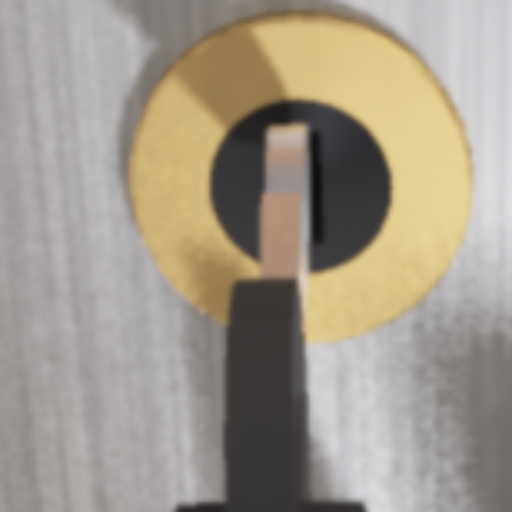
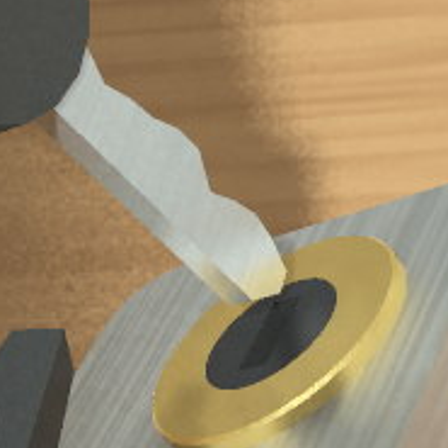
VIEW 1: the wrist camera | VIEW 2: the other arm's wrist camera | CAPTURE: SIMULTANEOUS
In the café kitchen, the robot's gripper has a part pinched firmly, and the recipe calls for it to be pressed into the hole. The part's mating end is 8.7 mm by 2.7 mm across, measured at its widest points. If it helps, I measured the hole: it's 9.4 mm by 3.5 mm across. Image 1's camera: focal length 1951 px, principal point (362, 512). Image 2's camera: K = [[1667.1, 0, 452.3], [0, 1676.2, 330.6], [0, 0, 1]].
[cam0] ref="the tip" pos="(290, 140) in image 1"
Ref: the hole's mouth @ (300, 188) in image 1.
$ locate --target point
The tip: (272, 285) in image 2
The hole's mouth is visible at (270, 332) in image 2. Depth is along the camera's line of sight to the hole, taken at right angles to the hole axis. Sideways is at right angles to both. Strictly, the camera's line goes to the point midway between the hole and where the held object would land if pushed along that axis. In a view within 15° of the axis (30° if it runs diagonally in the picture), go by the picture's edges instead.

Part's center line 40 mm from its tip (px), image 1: (273, 469)
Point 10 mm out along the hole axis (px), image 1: (292, 235)
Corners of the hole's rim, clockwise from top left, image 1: (276, 131), (320, 131), (324, 244), (281, 244)
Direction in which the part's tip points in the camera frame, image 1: [0.00, -0.65, 0.76]
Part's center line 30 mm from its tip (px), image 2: (58, 74)
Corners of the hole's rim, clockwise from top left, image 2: (274, 303), (302, 295), (266, 364), (238, 371)
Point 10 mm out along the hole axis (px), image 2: (208, 254)
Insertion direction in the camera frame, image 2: [0.51, 0.71, 0.49]
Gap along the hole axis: 2.1 mm
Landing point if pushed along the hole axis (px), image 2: (284, 300)
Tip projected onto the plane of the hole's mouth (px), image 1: (291, 131)

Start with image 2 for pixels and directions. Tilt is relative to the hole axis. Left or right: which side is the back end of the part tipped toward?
Left

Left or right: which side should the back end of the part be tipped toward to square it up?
Right

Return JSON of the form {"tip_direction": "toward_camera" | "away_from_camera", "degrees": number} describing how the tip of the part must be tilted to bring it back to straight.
{"tip_direction": "toward_camera", "degrees": 9}

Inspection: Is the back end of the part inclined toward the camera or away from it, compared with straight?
The back end is inclined 9° toward the camera.

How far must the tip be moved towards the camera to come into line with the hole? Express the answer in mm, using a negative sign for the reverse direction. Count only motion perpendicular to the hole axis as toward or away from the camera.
3.7

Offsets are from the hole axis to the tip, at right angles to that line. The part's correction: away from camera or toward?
Toward the camera.

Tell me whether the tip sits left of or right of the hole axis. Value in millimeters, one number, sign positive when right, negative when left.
2.9

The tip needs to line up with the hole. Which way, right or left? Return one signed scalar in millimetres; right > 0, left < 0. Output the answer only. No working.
-2.9

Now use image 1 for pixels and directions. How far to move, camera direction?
4.5 mm away from the camera.

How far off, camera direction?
4.5 mm too close to the camera.
